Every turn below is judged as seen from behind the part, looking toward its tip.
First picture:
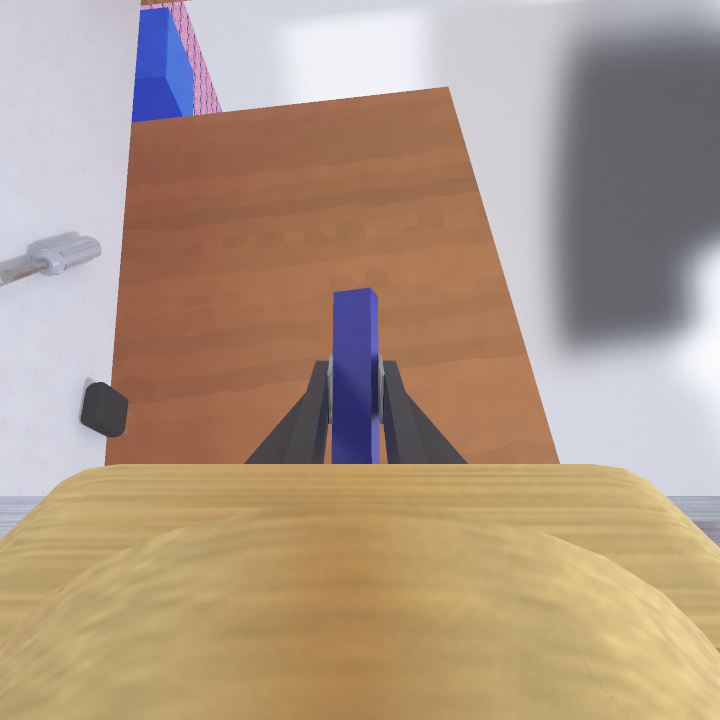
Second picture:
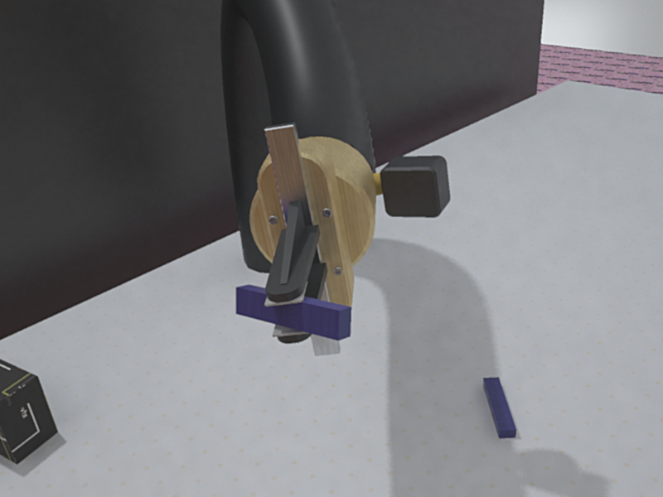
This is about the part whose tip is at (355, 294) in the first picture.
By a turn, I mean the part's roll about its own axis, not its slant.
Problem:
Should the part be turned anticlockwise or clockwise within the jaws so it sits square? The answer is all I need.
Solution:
Clockwise
